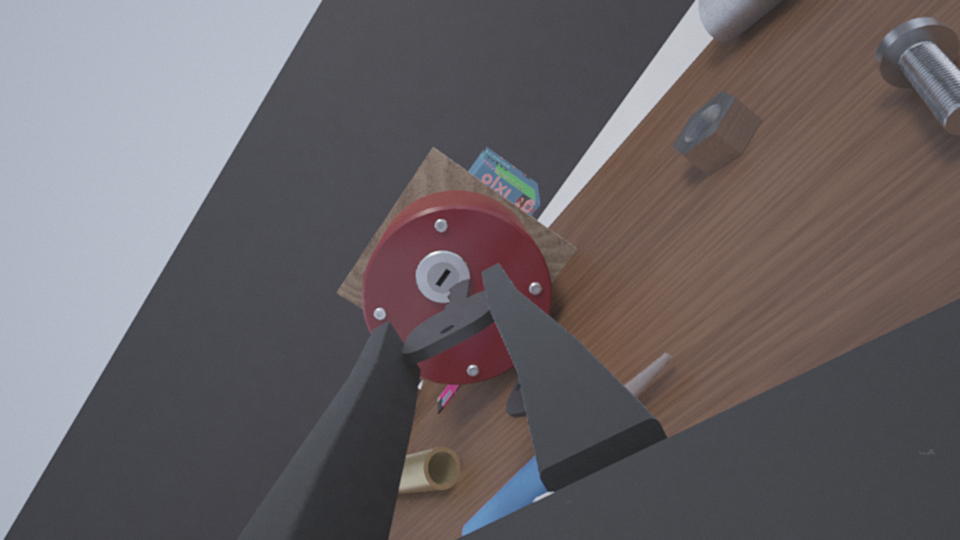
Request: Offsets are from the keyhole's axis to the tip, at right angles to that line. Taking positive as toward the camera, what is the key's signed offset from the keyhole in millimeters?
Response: +11.3 mm

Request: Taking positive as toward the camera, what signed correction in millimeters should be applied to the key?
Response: -11.3 mm

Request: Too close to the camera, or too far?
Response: Too close.

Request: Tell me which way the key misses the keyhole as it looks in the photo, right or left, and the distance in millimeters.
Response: Right, 6.6 millimeters

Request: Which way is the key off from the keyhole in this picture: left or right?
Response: right

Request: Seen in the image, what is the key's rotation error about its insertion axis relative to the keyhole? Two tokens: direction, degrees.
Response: clockwise 27

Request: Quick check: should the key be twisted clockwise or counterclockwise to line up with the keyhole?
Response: counterclockwise

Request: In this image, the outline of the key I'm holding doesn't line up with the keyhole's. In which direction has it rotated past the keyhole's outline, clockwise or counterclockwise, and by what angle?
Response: Clockwise, 27°.

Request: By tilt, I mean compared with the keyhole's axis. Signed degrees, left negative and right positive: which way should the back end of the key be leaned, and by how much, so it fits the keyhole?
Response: +4°

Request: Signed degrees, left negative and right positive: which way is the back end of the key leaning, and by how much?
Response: -4°

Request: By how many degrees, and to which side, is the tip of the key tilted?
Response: 4° to the right

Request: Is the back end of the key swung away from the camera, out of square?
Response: No
